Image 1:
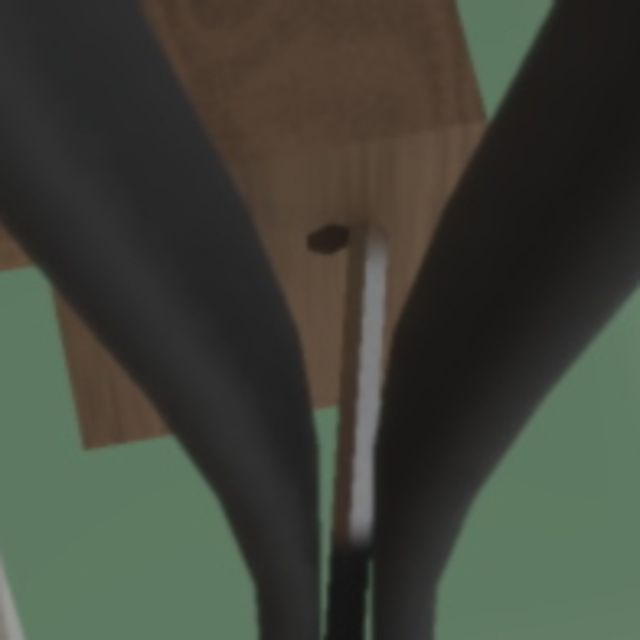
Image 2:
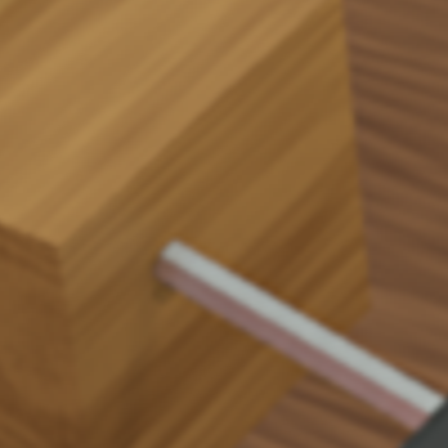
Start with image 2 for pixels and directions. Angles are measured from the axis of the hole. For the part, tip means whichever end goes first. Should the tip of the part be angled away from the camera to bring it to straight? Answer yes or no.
yes
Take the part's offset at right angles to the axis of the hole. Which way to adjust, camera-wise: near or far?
Far.
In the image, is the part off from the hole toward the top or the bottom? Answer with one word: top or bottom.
top
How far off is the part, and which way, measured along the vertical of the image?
1 mm toward the top
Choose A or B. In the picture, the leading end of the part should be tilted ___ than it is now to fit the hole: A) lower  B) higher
A
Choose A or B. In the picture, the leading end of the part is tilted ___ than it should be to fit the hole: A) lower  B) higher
B
